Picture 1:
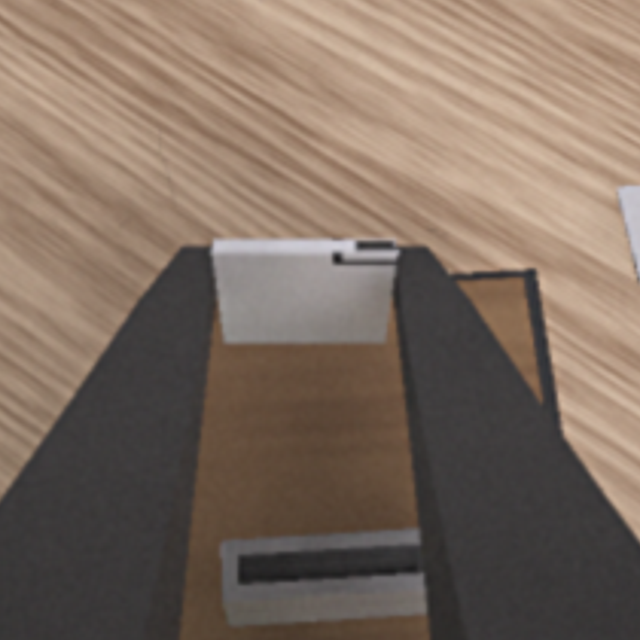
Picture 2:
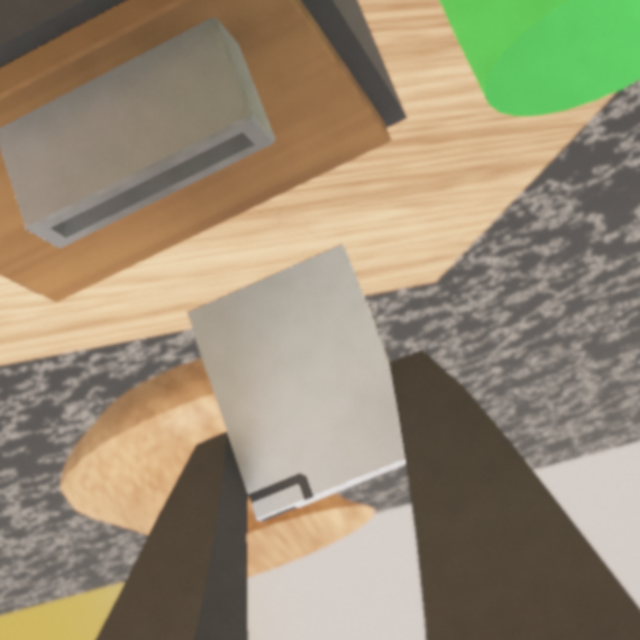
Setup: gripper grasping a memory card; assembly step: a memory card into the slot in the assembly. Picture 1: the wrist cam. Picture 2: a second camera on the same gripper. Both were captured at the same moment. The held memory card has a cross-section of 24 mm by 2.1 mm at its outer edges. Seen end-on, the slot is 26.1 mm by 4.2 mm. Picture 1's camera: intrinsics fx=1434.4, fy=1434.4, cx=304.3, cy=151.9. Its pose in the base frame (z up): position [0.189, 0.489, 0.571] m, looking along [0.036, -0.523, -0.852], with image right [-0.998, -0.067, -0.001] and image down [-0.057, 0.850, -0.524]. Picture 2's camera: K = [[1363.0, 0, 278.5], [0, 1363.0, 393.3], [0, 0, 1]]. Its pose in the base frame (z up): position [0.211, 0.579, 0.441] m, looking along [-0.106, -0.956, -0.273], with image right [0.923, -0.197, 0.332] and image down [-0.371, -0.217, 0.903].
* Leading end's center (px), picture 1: (304, 336)
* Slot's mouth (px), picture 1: (331, 564)
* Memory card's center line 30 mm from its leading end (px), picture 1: (304, 252)
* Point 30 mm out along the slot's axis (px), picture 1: (334, 495)
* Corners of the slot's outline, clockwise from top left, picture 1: (237, 554), (422, 543), (425, 573), (238, 585)
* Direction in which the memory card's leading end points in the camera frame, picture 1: [0.00, 0.48, 0.88]
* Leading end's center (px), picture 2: (265, 279)
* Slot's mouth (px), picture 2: (151, 186)
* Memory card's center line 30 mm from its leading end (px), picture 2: (336, 474)
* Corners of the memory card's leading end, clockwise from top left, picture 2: (186, 311), (342, 242), (345, 248), (191, 315)
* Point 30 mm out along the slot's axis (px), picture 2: (233, 415)
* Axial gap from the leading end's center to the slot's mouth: 4.1 mm
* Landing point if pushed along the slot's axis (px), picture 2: (255, 254)
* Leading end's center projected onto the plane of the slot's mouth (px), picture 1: (304, 347)

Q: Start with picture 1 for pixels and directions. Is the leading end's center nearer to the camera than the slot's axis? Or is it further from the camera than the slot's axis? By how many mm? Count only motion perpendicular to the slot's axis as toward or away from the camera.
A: Further, 32.8 mm

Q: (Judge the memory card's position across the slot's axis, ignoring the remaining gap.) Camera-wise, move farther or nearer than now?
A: Nearer

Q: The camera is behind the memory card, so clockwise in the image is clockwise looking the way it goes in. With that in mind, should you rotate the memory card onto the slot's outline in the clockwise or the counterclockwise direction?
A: Rotate it in the counterclockwise direction.

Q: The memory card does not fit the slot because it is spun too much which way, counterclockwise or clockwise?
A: clockwise

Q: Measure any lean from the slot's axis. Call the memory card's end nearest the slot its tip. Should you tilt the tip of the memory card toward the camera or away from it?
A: toward
